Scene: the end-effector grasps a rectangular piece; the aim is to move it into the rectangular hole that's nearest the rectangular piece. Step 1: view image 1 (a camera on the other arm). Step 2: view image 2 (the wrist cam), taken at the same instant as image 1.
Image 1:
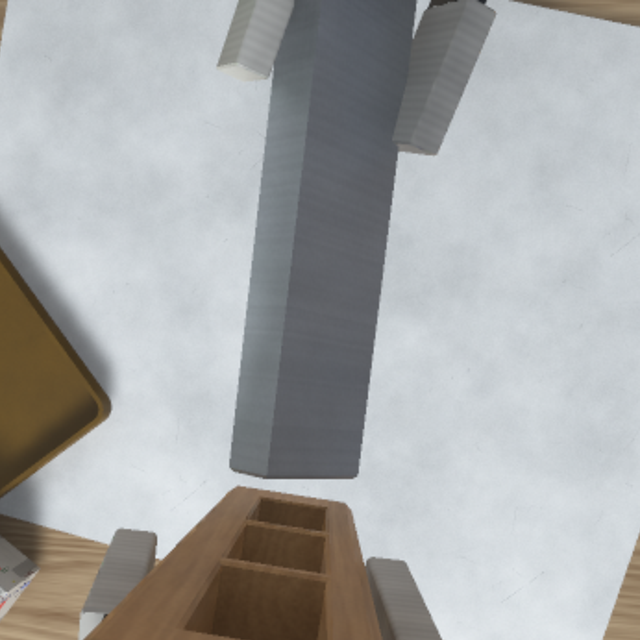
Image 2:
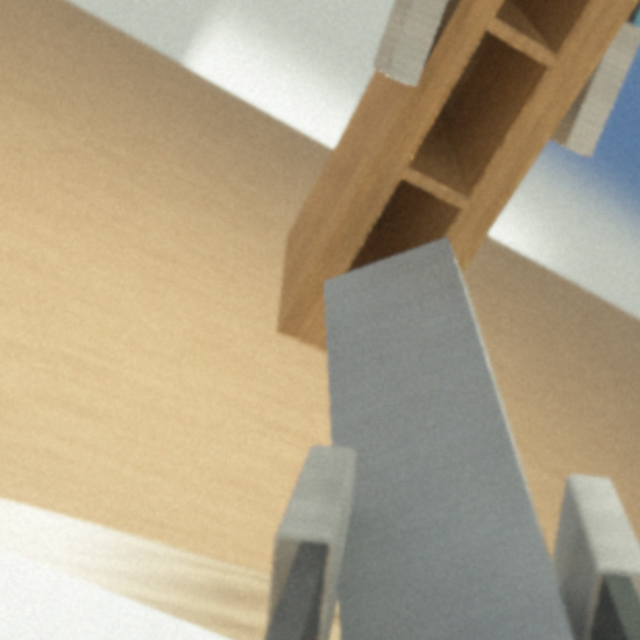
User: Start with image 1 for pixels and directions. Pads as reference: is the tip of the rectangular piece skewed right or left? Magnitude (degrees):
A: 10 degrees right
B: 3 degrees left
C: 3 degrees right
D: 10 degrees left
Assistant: A
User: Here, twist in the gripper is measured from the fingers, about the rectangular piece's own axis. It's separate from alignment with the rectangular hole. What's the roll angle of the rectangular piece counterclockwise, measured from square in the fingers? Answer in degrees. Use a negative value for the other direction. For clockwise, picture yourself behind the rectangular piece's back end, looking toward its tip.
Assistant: 25
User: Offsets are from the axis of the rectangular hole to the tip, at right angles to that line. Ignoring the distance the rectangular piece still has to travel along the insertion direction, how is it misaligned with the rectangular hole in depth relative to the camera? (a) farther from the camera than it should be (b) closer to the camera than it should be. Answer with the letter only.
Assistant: a
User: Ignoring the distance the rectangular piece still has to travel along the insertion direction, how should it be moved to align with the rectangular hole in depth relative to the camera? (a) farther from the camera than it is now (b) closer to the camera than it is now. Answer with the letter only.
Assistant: b
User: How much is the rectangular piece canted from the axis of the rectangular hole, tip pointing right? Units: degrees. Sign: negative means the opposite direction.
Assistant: 2
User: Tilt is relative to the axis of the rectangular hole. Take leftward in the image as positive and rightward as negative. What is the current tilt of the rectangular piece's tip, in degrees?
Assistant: -2°
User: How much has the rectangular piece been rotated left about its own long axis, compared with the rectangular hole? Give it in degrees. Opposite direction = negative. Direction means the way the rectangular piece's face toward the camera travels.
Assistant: 41
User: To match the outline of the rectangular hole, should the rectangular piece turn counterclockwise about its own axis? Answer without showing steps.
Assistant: yes
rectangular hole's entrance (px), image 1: (290, 512)
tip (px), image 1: (295, 475)
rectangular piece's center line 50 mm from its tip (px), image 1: (319, 273)
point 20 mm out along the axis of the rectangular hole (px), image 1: (302, 432)
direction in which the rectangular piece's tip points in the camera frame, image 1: [-0.11, 0.99, 0.07]
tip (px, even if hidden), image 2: (394, 278)
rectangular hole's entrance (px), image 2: (395, 254)
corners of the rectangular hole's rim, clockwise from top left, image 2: (401, 179), (461, 209), (391, 322), (333, 296)
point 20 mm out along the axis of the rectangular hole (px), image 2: (400, 290)
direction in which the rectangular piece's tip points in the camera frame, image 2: [-0.16, -0.55, 0.82]
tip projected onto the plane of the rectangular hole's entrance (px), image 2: (392, 262)
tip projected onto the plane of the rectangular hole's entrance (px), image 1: (289, 511)
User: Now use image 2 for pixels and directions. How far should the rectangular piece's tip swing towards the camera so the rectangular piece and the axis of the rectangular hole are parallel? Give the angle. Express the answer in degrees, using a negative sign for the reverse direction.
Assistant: -1
